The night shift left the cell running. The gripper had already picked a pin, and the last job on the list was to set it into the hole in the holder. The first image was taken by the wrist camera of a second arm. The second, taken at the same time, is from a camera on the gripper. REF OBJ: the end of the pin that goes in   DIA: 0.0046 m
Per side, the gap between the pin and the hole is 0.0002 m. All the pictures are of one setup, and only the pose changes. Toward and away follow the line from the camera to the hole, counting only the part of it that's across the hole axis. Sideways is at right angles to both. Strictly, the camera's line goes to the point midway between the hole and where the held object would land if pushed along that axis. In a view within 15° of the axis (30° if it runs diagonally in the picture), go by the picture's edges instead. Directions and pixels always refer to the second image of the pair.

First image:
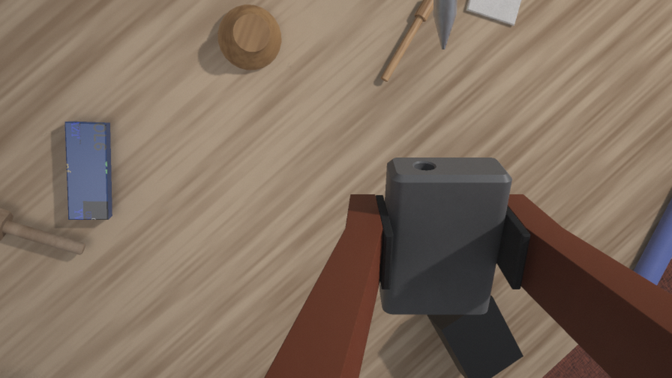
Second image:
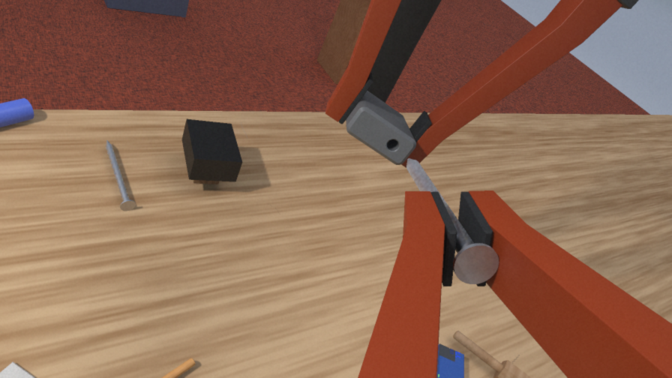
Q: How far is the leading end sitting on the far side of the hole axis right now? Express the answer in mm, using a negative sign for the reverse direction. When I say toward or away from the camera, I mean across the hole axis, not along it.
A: -3
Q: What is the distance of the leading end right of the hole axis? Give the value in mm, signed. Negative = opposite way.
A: 4

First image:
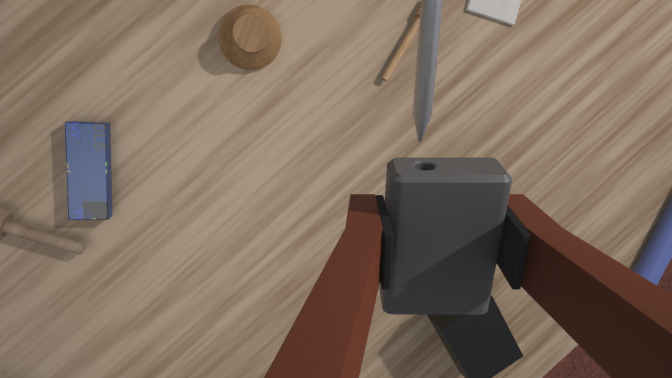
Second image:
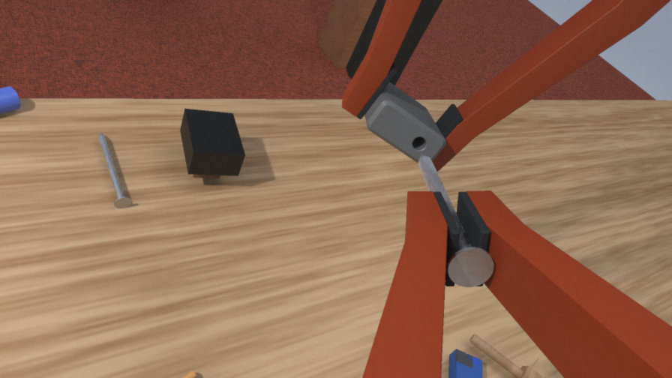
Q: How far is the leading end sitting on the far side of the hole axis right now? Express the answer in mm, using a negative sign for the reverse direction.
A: 2
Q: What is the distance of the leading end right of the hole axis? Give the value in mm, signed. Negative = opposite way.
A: -1

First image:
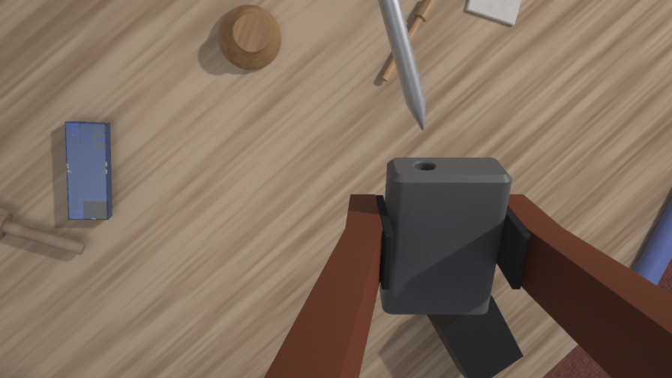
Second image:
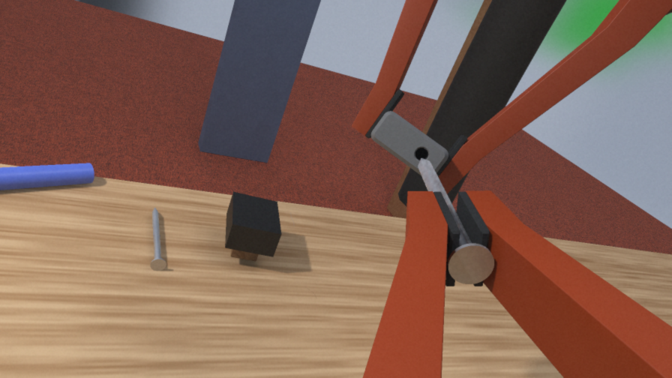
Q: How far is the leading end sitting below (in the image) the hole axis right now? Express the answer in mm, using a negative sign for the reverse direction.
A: 2
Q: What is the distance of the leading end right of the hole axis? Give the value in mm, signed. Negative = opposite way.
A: 0

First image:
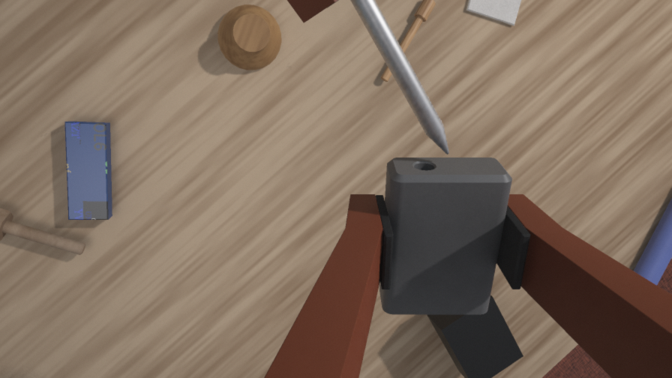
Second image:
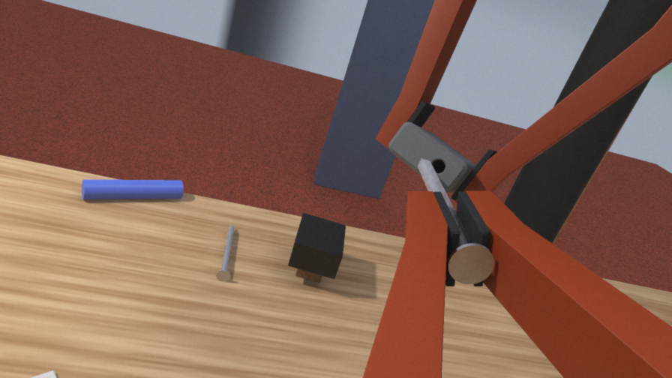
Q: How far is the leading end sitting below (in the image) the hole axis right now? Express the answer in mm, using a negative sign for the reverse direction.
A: -3
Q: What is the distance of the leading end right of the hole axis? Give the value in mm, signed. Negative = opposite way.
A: -5

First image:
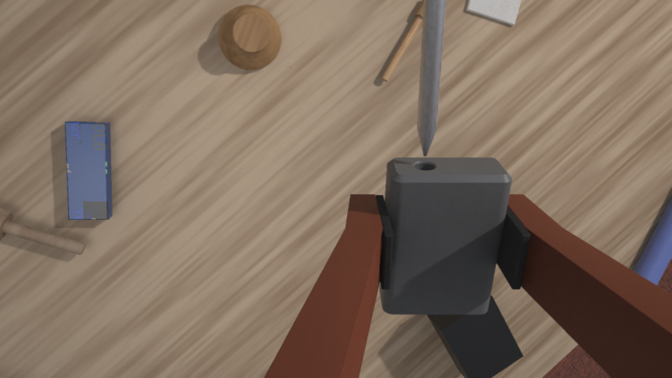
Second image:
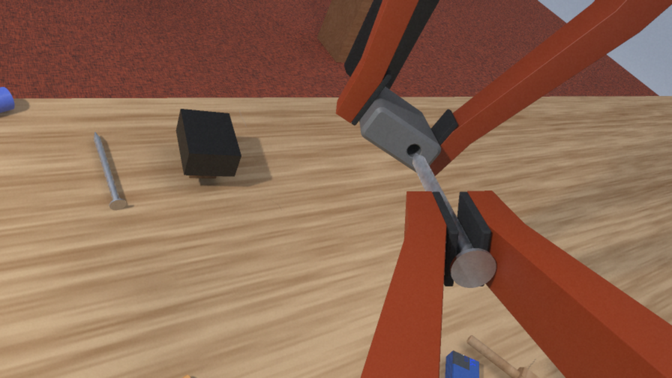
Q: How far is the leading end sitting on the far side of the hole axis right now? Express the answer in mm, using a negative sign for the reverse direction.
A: 0
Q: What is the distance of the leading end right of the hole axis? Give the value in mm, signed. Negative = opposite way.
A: 0
